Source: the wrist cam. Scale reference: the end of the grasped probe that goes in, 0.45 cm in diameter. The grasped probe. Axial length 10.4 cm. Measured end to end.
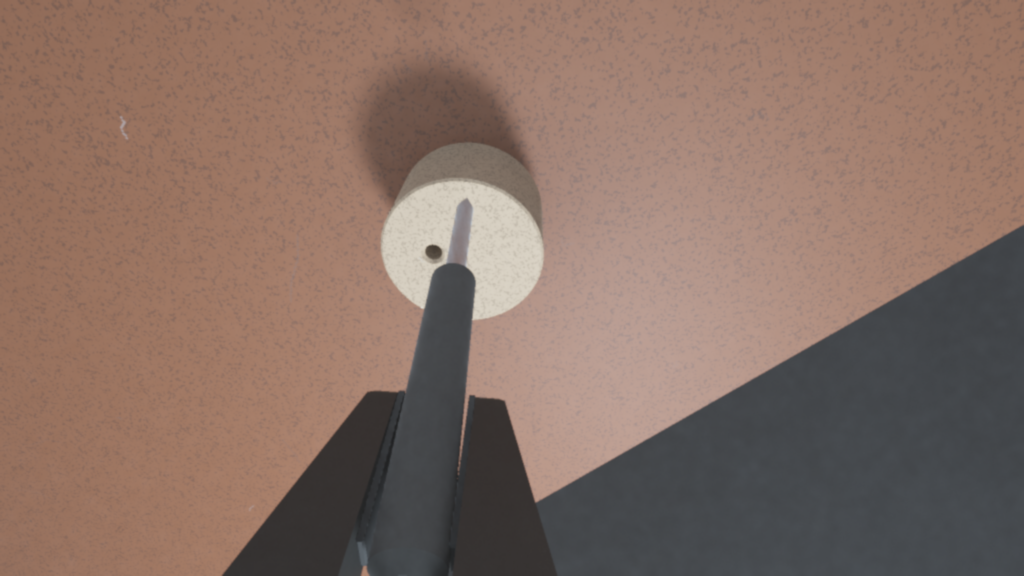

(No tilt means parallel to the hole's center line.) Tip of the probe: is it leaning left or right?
Left.
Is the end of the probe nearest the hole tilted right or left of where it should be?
left
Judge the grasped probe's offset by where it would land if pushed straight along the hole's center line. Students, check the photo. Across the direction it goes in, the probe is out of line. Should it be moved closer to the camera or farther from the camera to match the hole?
Farther
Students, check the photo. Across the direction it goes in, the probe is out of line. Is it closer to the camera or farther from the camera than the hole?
Closer
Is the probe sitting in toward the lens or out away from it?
in
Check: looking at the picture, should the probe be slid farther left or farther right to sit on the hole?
Farther left
